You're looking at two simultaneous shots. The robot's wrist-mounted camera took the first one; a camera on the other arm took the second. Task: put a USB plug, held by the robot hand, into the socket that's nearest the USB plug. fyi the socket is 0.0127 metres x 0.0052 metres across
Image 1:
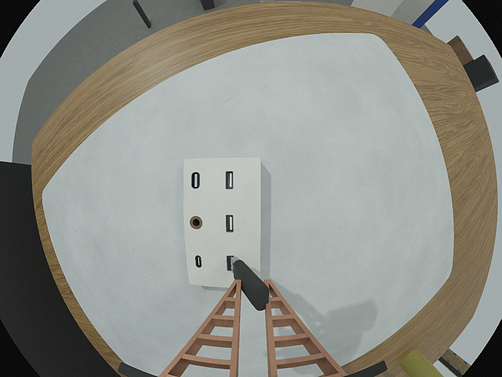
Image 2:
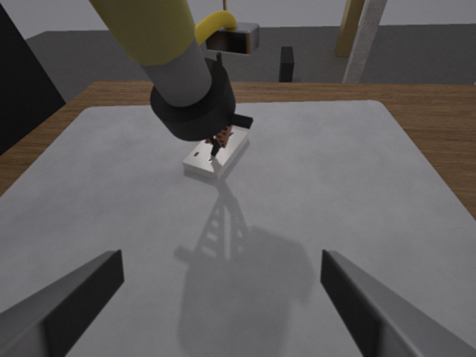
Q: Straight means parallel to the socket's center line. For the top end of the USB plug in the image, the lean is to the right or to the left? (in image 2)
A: right
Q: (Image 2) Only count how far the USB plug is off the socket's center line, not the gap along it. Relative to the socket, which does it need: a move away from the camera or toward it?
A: away
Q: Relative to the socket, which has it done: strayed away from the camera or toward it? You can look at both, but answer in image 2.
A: toward
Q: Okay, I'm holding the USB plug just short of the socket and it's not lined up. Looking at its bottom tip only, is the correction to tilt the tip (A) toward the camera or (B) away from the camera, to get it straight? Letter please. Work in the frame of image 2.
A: A
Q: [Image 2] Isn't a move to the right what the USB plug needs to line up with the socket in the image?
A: No
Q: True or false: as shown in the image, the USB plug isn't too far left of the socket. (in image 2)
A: True
